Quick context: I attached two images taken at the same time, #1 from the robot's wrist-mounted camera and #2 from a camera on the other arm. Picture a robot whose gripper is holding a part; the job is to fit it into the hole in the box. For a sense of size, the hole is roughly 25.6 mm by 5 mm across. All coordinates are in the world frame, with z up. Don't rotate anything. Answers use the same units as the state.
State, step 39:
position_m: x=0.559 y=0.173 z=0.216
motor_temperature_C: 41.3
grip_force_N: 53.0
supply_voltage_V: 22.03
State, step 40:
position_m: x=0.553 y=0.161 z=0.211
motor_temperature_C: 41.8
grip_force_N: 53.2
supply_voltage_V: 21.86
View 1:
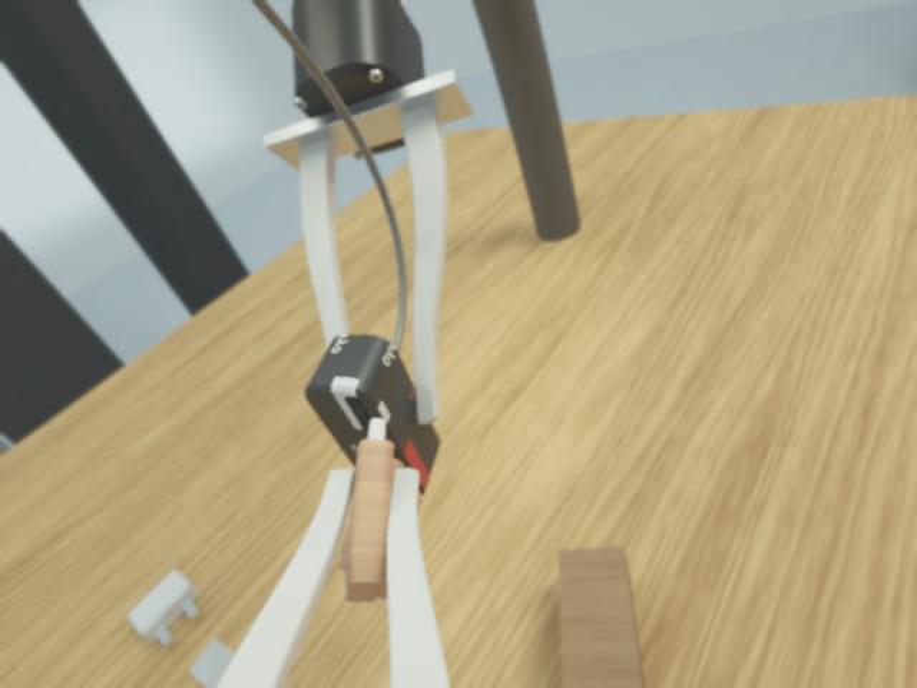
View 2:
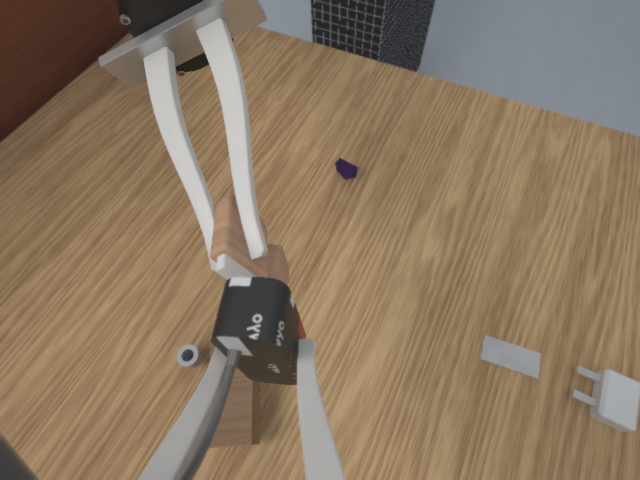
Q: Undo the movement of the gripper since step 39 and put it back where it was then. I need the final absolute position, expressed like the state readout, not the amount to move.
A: x=0.559 y=0.173 z=0.216
